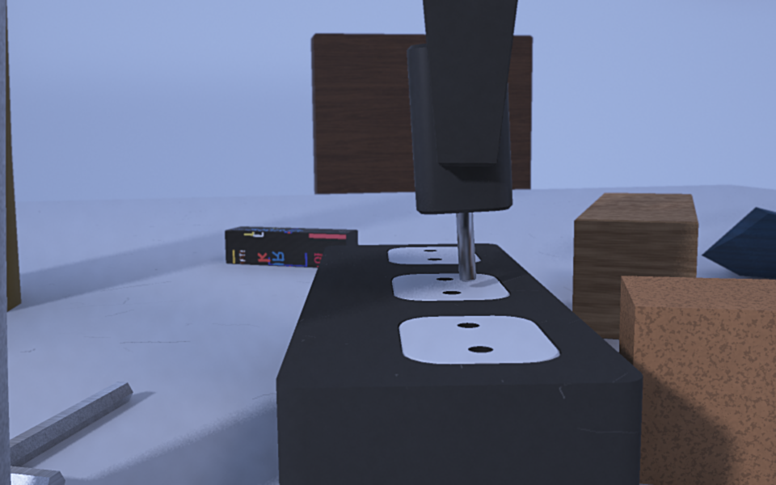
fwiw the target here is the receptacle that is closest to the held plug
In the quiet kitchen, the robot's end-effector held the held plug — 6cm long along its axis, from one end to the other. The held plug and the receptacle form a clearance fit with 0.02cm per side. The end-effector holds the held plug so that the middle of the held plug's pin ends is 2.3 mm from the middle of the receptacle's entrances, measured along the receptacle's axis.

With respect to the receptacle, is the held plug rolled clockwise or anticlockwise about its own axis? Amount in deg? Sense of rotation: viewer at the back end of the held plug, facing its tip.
6 degrees clockwise

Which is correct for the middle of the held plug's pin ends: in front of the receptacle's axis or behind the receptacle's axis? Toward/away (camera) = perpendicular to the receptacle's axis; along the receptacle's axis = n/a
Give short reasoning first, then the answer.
Tip at [467, 273], receptacle at [448, 285]
Gap along the axis ≈ 2.3 mm
Pushed straight in, it lands at [467, 281]
Its miss has a component of 3.8 px away from the viewer
Scale that way ≈ 0.7 px/mm
Offset = 3.8 / 0.7 = 5.4 mm
=> behind

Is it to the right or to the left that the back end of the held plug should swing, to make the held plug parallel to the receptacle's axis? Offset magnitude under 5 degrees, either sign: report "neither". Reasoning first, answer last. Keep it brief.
Tip at [467, 273]
20 mm back along its center line: [463, 200]
If it were straight, that would be at [467, 200]
The difference has a component of 3.9 px to the left
At about 3.73 px/mm, that's 3.9 / 3.73 = 1.0 mm
Its back end leans asin(1.0 / 20) = 3° that way, so its tip points to the right
=> neither

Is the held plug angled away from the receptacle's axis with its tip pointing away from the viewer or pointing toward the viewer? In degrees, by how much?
1 degree away
